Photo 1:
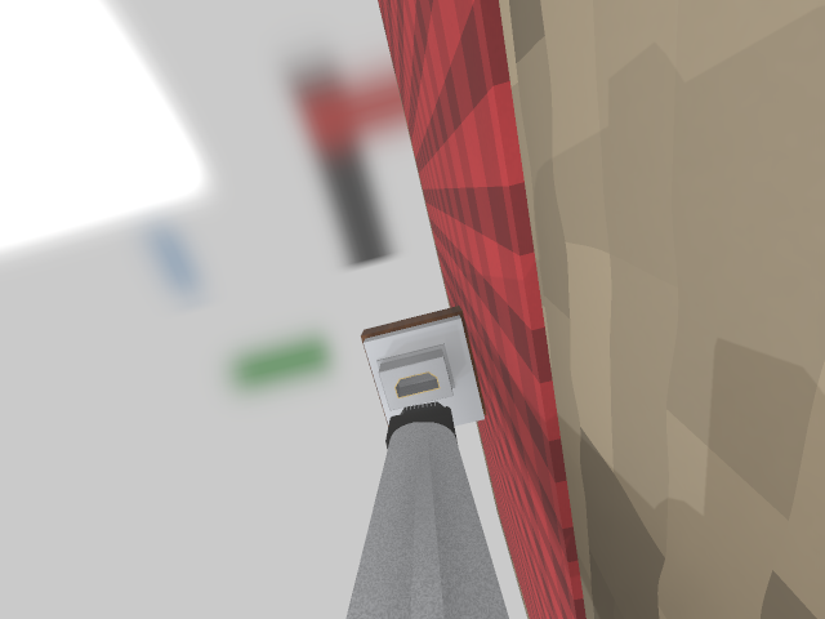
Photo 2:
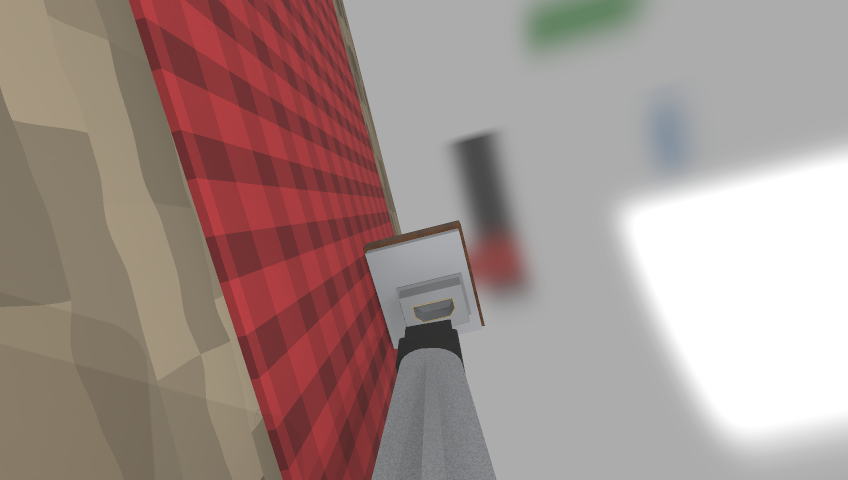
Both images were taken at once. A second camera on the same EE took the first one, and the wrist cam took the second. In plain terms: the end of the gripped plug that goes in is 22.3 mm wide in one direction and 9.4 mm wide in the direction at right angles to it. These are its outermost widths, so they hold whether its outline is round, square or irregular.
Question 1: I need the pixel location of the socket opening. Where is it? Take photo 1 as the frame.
(416,384)
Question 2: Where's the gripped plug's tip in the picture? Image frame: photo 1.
(422,413)
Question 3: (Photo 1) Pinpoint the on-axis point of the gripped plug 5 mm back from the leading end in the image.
(422,418)
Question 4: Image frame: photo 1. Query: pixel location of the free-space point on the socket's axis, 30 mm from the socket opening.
(416,412)
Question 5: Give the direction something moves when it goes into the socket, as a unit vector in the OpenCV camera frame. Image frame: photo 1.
[0.00, -0.22, 0.98]
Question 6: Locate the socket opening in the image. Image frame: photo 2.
(434,310)
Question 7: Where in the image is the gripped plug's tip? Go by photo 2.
(429,331)
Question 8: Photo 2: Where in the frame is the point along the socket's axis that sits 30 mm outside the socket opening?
(435,337)
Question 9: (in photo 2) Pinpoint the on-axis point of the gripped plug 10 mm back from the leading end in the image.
(430,343)
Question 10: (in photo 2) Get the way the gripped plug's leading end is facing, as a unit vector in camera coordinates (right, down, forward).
[0.00, -0.29, 0.96]
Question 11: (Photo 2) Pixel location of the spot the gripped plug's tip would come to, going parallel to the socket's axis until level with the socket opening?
(429,307)
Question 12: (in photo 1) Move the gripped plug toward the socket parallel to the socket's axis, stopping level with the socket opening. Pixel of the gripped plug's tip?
(421,387)
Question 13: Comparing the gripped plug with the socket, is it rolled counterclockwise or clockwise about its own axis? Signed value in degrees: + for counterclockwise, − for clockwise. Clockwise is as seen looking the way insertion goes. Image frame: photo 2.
-3
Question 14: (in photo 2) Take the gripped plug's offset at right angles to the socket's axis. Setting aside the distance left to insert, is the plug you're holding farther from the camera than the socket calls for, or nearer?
Nearer
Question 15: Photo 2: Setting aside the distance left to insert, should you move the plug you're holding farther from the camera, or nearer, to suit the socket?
Farther
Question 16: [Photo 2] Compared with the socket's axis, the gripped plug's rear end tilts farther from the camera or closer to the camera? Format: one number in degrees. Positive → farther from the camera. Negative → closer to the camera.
4
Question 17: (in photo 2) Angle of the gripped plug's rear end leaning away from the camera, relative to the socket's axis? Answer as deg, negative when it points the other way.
4
